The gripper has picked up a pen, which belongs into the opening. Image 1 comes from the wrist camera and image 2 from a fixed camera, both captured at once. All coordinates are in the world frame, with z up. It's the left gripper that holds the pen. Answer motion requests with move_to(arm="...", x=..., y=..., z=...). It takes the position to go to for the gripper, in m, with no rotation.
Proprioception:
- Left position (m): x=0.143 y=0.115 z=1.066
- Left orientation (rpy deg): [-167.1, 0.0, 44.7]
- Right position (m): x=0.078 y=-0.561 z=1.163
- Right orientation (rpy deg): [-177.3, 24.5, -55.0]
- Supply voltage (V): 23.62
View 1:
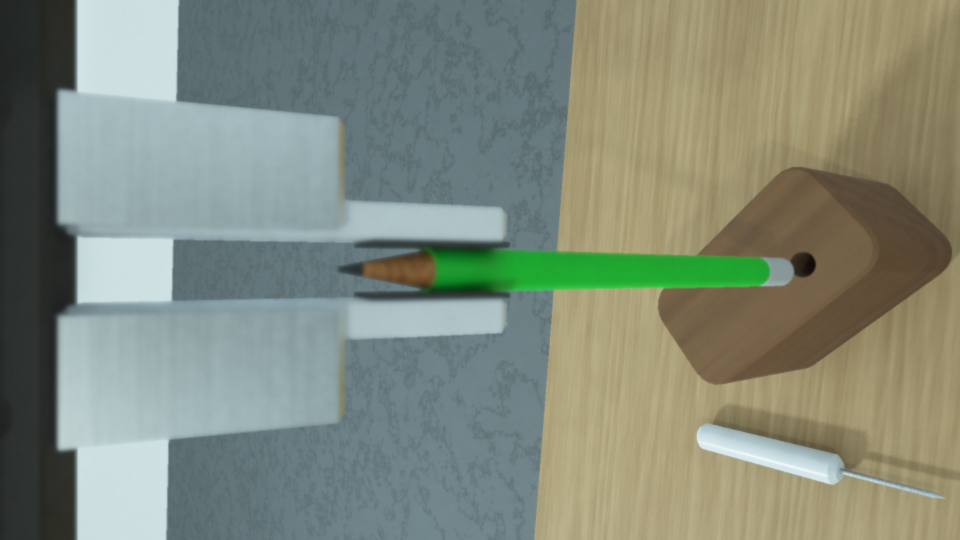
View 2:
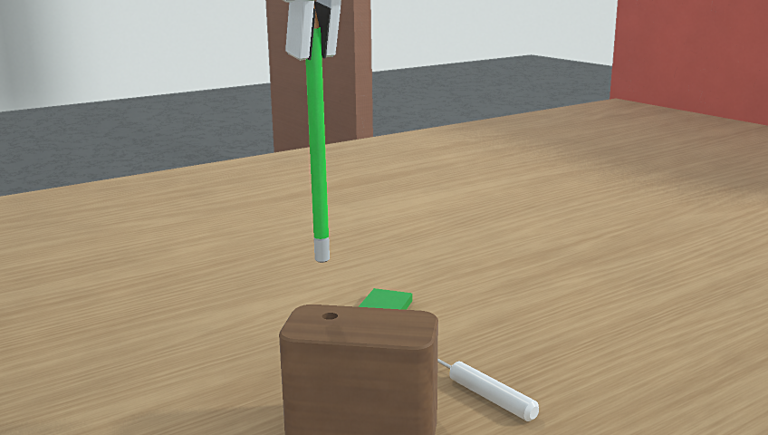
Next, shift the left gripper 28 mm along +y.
move_to(arm="left", x=0.143, y=0.143, z=1.066)
